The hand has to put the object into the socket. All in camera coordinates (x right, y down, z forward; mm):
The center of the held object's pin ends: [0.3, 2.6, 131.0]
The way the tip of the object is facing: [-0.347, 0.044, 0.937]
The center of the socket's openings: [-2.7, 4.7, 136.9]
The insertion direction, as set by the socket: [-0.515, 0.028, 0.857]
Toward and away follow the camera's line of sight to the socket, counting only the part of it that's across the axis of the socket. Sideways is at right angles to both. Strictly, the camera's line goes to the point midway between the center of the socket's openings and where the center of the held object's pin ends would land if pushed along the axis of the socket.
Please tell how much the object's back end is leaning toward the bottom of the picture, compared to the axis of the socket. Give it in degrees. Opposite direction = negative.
-1
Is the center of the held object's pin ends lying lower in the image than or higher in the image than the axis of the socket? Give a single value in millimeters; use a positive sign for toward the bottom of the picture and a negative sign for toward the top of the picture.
-1.9
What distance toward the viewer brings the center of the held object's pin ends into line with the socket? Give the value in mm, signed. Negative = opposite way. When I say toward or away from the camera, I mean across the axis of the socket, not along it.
-0.5
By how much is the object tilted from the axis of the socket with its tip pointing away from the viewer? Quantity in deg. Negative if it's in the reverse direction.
11
